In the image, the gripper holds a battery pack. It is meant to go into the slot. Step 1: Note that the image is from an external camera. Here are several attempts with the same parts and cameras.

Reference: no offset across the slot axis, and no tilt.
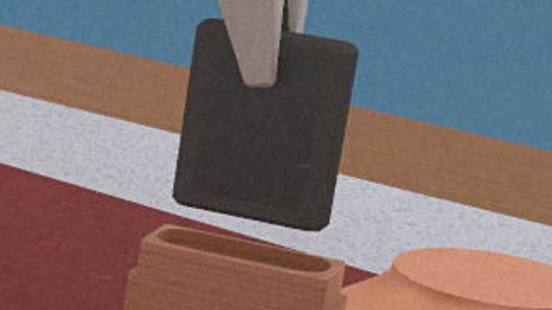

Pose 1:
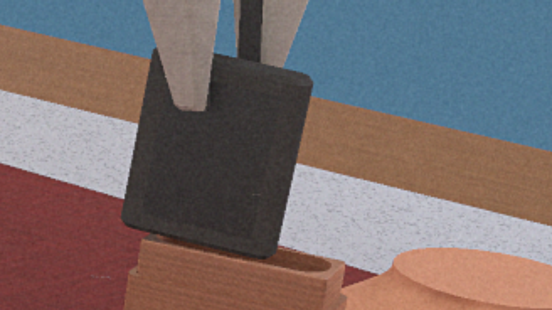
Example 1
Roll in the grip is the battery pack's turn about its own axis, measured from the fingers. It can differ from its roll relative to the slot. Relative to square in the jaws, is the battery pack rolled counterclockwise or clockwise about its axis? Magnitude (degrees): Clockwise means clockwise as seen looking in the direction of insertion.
30.5° counterclockwise

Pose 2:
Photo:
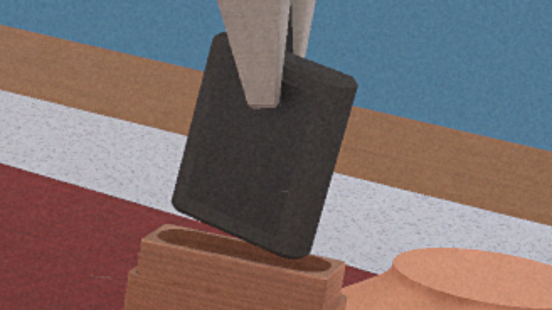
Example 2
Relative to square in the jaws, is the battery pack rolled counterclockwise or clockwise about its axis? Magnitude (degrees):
19.4° clockwise
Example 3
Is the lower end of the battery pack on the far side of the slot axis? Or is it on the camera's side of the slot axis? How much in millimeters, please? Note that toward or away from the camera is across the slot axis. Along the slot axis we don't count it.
0 mm

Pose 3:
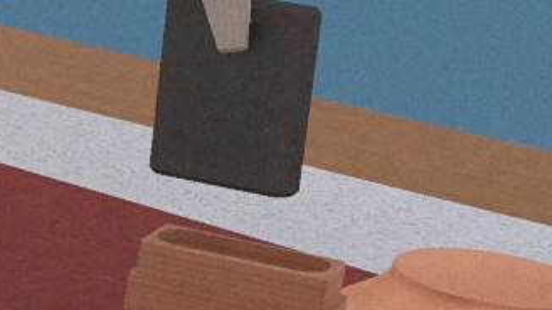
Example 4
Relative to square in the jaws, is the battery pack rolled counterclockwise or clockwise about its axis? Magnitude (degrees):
20.6° clockwise
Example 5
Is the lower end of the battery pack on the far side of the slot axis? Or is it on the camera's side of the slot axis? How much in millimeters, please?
1 mm to the far side

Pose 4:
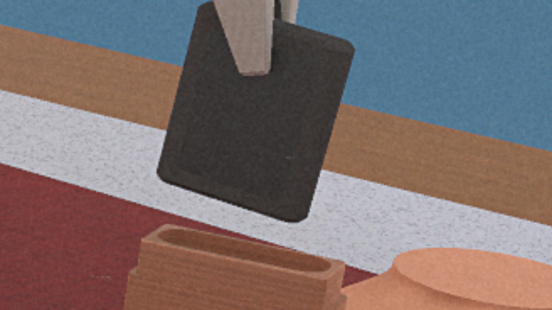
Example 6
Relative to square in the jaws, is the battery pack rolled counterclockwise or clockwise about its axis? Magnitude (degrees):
0.4° clockwise
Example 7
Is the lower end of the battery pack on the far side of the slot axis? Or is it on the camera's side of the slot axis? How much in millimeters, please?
7 mm to the far side

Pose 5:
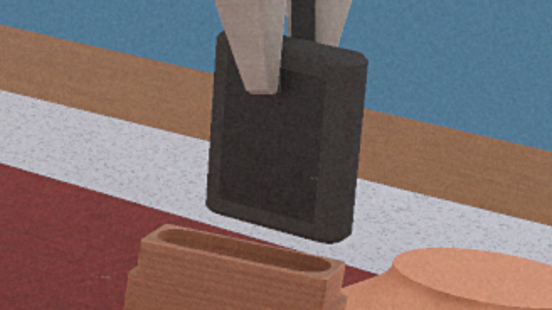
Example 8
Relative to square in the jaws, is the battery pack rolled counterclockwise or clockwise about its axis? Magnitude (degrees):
4.5° counterclockwise
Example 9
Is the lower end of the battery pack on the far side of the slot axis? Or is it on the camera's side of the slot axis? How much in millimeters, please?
2 mm to the camera's side
